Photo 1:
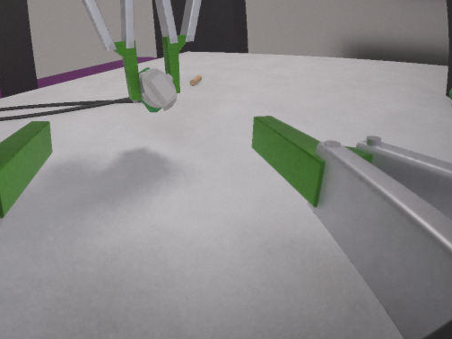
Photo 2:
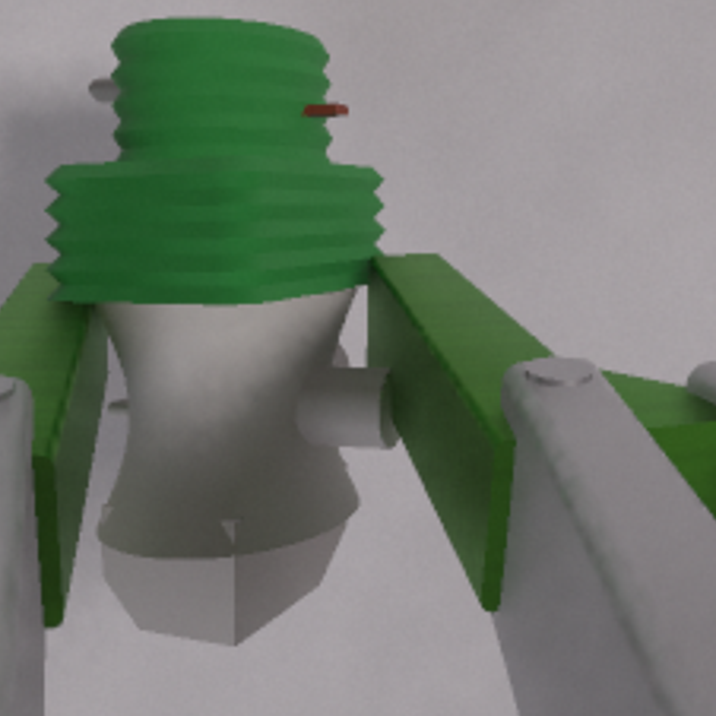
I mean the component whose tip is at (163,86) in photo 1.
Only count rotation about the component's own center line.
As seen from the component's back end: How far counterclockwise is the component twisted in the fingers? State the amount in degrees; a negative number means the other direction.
-29
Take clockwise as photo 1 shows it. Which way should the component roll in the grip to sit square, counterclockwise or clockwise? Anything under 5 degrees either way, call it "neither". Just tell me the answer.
clockwise
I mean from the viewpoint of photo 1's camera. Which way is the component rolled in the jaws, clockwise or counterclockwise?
counterclockwise
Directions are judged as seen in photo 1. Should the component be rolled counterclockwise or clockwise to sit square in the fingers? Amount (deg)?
clockwise, 29 degrees
